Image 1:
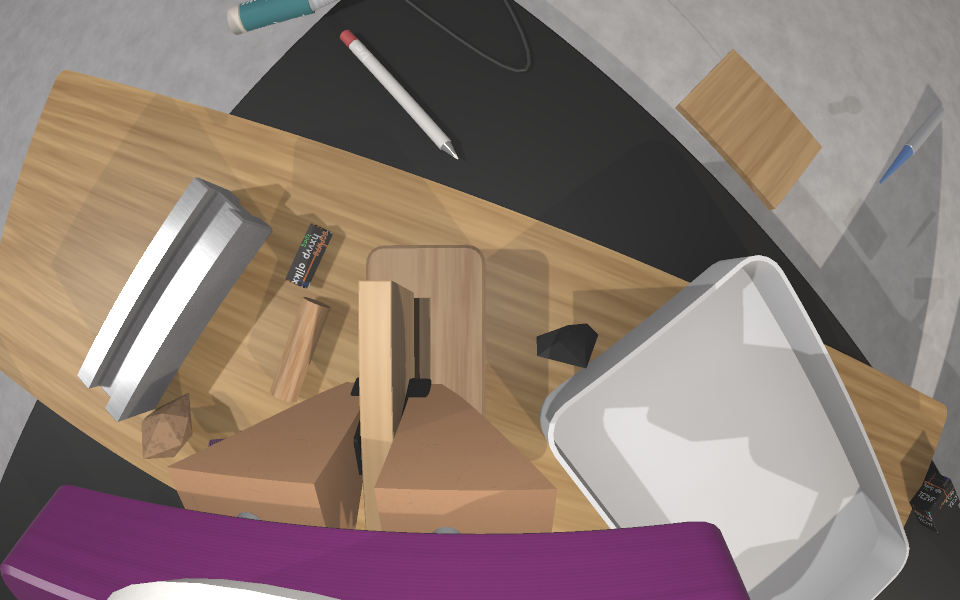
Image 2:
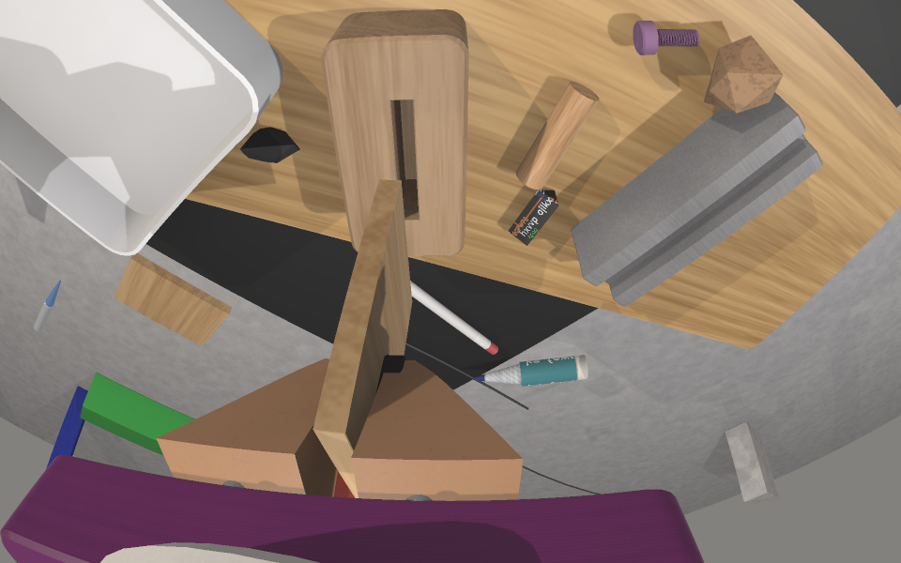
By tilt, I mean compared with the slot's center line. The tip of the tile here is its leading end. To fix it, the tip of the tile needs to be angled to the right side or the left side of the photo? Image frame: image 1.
It needs to be angled to the right side.

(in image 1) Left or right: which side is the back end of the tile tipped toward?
Right

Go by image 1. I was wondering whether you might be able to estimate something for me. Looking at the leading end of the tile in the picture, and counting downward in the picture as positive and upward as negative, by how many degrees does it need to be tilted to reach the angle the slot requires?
-2°

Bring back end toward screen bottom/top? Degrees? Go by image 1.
Toward screen bottom, 2°

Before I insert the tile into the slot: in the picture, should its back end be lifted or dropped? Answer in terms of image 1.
Dropped

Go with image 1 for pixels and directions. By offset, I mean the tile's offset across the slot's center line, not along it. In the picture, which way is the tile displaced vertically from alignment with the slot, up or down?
Up
